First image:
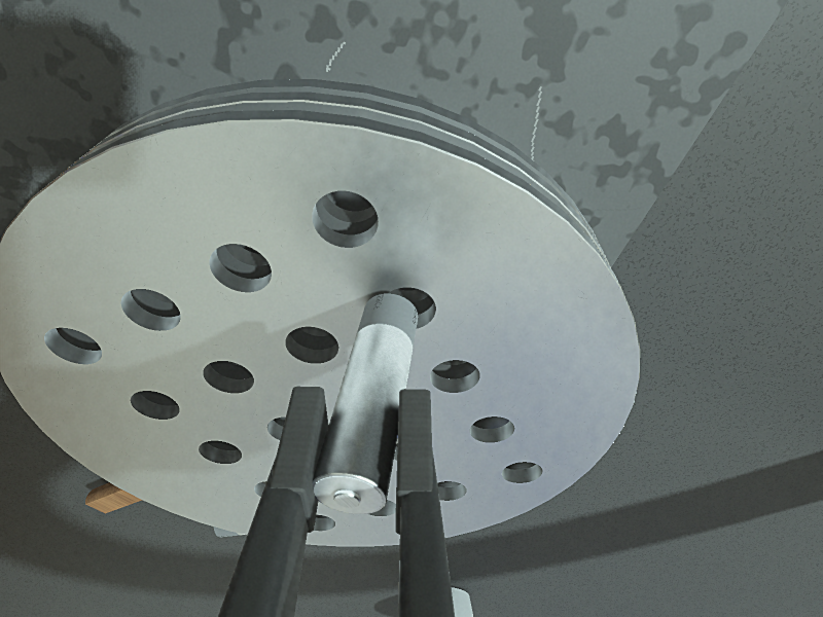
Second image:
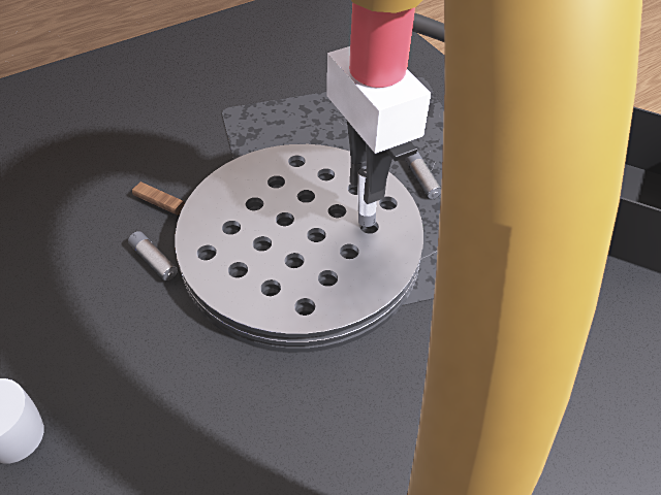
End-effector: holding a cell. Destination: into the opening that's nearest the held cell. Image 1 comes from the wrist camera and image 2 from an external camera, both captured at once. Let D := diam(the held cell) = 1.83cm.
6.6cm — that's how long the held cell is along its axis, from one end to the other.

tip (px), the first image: (391, 314)
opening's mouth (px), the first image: (407, 309)
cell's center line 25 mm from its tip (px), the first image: (378, 369)
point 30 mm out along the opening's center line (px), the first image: (405, 377)
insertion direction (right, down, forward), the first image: [0.01, -0.65, 0.76]
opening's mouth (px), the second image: (369, 226)
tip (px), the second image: (367, 221)
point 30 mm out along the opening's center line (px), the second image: (371, 206)
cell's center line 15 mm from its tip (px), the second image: (367, 210)
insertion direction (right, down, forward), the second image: [-0.01, 0.63, 0.78]
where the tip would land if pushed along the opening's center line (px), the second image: (366, 222)
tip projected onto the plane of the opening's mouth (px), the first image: (391, 308)
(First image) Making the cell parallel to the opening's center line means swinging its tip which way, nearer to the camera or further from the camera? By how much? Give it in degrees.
1° nearer
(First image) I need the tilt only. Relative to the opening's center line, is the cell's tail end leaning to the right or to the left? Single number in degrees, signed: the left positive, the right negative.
7
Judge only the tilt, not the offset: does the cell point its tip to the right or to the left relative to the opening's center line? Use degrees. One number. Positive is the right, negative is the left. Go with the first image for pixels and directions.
7
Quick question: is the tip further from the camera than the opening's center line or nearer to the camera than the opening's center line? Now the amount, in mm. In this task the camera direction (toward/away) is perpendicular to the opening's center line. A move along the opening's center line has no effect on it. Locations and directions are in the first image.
0.1 mm nearer
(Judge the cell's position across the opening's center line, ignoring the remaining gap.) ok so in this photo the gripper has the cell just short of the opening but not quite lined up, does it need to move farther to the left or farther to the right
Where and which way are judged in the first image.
farther to the right
